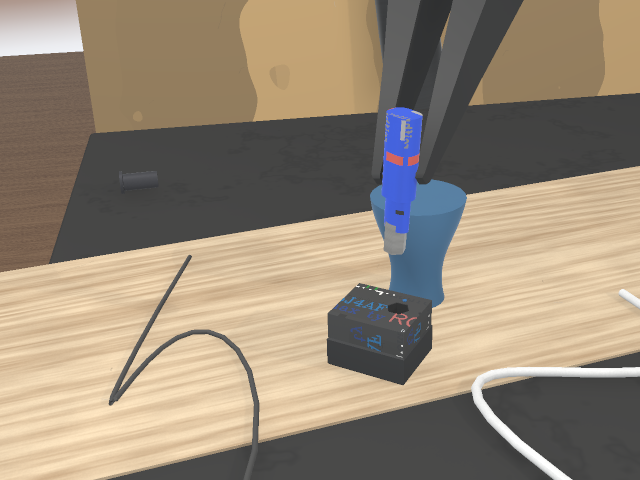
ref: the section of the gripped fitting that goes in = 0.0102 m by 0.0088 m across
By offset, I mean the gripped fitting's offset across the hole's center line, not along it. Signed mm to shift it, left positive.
-1.9 mm
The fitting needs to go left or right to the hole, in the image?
Right
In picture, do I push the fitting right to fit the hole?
Yes
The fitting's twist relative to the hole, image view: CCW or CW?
CW
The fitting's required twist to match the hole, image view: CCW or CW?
CCW
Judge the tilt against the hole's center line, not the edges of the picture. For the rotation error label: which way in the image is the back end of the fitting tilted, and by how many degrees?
Right, 3°
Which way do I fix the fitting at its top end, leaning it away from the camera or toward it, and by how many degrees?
Away from the camera, 3°
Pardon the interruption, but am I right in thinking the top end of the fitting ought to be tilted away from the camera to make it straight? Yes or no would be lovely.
Yes
